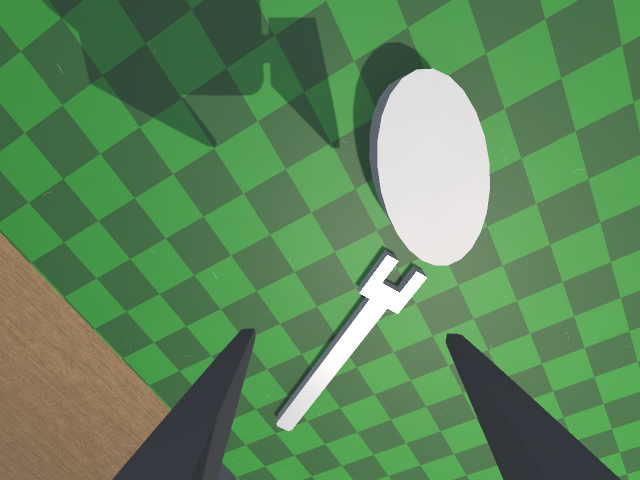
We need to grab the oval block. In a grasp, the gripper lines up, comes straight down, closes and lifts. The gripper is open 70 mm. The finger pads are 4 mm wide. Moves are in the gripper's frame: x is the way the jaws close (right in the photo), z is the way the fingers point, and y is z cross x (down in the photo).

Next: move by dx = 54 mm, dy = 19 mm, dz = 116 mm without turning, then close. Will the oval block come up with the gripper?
No

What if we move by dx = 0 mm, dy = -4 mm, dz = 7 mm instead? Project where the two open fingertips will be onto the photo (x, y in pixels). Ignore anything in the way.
(258, 312) and (441, 316)

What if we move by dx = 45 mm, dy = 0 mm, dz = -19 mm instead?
(386, 374) and (613, 380)
